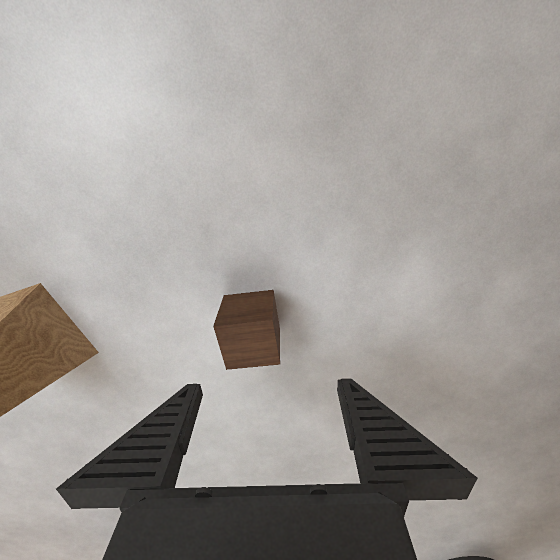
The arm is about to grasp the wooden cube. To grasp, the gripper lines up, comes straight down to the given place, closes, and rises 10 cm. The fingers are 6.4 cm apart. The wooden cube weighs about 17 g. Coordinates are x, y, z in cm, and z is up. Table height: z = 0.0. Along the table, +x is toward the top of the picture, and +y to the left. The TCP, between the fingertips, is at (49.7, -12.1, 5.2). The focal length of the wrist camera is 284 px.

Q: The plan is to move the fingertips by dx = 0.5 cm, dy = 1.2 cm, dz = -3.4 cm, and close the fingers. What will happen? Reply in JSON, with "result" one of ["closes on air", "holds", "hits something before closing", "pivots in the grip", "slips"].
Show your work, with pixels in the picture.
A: Open fingertips: (194, 334) and (306, 330)
Their height above the table: 1.8 cm
Way in: clear.
The fingers overlap it by 1.2 cm from their tips.
Width at the pads: 3.0 cm
Once gripped, the pads press on it about 5° from head-on.
Weight: about 17 g
Center of mass: (250, 328), 0.1 cm horizontally from the middle of where it's gripped
The pads can hold that.
Answer: {"result": "holds"}

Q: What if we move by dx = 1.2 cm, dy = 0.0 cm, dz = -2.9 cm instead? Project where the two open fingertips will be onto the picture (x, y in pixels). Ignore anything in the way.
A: (211, 329) and (329, 324)

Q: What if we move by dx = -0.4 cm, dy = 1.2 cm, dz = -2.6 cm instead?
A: (191, 356) and (305, 352)

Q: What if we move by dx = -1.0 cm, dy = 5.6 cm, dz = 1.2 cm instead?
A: (74, 427) and (215, 423)

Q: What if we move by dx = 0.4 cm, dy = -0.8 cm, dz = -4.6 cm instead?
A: (232, 323) and (337, 319)

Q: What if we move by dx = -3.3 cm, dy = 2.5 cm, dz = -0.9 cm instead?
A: (168, 418) and (283, 414)
